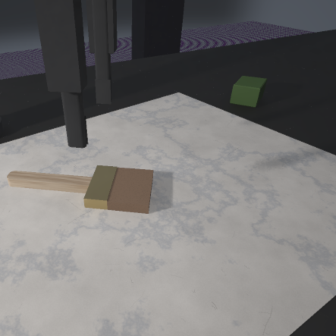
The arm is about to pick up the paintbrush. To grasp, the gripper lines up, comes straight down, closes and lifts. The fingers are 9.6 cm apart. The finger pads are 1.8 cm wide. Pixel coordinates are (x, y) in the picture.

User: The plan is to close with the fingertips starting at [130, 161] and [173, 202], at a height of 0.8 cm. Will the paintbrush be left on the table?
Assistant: Yes.
